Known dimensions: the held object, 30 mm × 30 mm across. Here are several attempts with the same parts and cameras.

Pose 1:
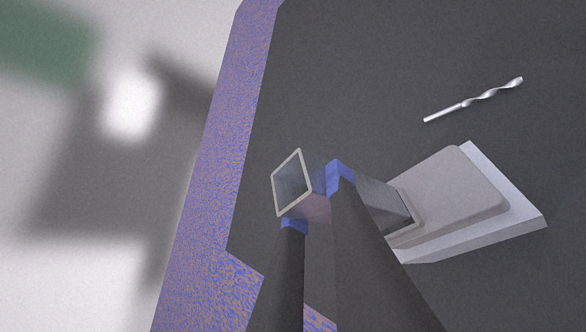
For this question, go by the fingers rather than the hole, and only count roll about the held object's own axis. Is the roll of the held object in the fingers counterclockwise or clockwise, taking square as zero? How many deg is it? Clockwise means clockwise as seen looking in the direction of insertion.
0 degrees
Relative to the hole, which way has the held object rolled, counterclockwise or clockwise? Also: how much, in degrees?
0 degrees
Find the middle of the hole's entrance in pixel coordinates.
(389, 213)

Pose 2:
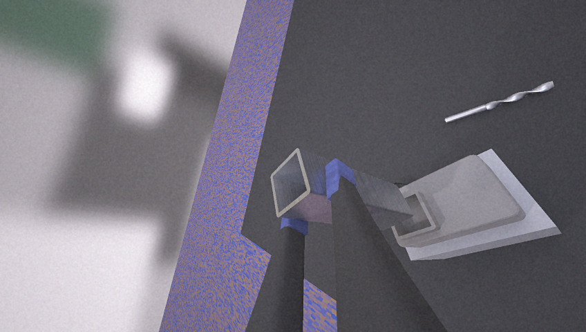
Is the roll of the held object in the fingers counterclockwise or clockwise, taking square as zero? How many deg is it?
0 degrees
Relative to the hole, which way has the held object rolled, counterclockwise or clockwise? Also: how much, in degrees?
5 degrees counterclockwise
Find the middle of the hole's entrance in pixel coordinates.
(406, 215)

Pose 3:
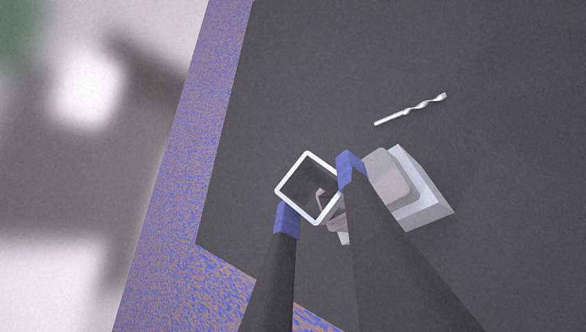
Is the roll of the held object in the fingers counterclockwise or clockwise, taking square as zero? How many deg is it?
22 degrees counterclockwise
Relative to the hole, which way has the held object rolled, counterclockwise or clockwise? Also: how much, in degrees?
29 degrees counterclockwise
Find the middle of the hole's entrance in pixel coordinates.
(333, 202)

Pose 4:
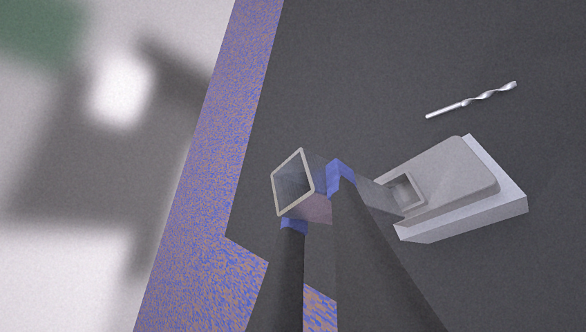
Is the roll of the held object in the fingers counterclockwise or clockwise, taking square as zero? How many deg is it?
0 degrees
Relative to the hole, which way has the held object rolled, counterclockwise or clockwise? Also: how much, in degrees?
2 degrees counterclockwise
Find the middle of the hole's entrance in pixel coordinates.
(397, 193)

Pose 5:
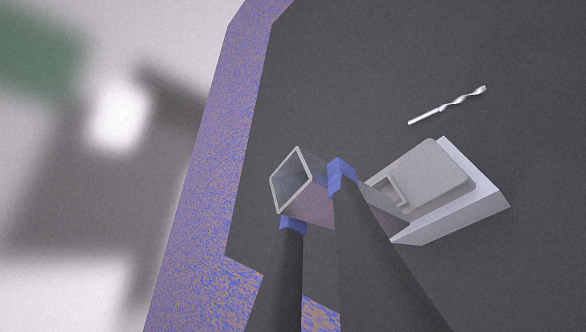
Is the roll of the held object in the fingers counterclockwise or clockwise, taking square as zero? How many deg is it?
11 degrees counterclockwise
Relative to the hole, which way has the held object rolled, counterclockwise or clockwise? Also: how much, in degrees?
8 degrees counterclockwise
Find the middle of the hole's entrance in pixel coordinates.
(381, 196)
